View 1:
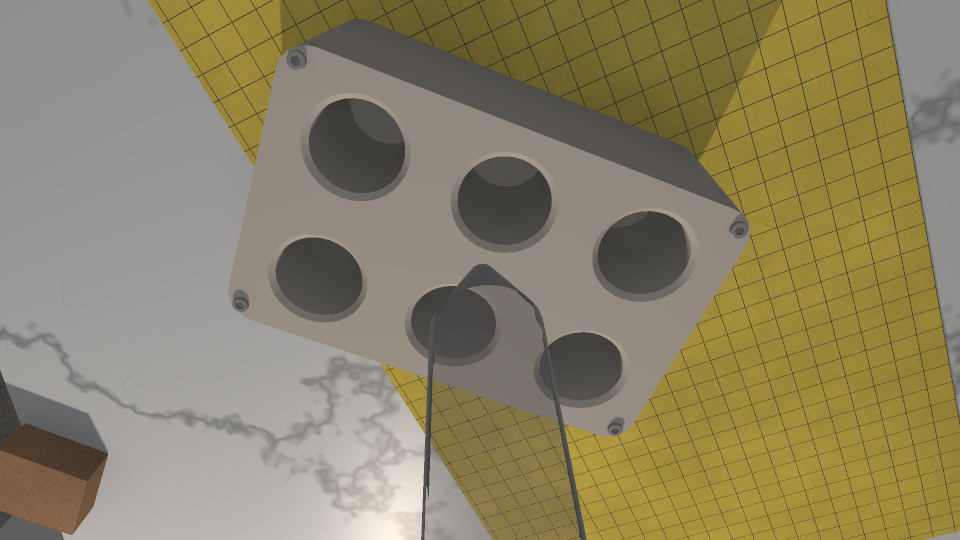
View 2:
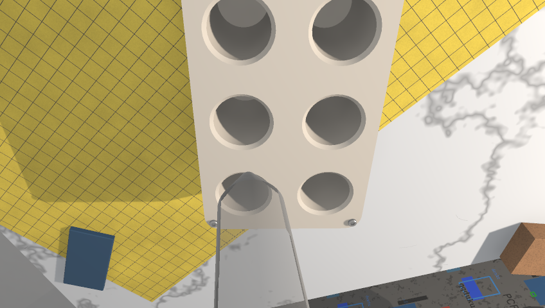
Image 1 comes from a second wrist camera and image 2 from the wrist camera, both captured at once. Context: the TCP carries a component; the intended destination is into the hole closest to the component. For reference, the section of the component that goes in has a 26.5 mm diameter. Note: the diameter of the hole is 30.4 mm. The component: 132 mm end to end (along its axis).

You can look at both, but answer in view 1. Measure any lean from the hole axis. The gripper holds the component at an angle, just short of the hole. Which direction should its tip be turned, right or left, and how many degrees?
Right, 6 degrees
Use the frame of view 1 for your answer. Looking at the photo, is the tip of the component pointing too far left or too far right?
It's pointing too far left.
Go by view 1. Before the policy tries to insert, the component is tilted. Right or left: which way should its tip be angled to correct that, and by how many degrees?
Right, 6 degrees
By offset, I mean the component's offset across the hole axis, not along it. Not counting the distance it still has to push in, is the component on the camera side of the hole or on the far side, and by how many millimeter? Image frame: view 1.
On the far side, 3 mm.
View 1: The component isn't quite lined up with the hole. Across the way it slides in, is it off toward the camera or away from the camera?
away
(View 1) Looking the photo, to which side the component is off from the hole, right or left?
Left
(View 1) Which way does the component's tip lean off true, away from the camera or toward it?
Toward
